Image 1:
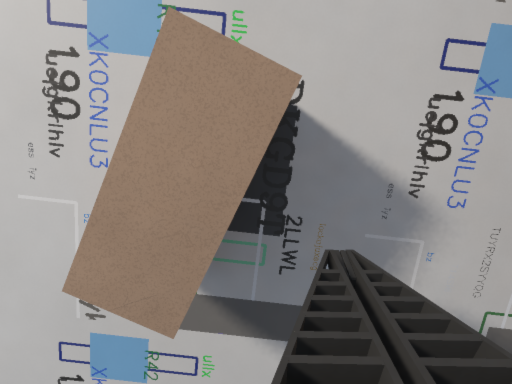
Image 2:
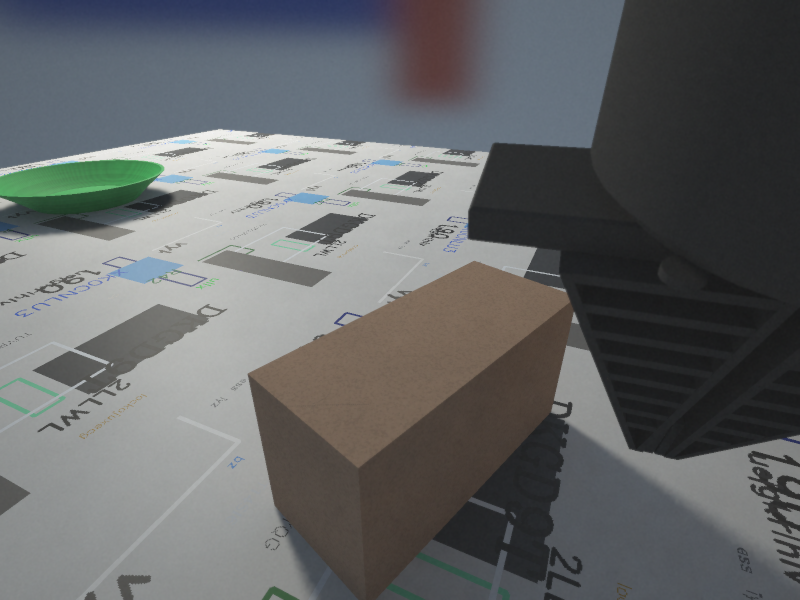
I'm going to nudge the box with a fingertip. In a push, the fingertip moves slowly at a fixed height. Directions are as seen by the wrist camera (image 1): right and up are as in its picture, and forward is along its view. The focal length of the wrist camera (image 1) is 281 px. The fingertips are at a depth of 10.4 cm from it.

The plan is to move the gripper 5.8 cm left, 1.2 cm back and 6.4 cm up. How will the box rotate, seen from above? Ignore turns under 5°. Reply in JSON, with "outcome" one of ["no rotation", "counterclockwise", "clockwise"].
{"outcome": "counterclockwise"}
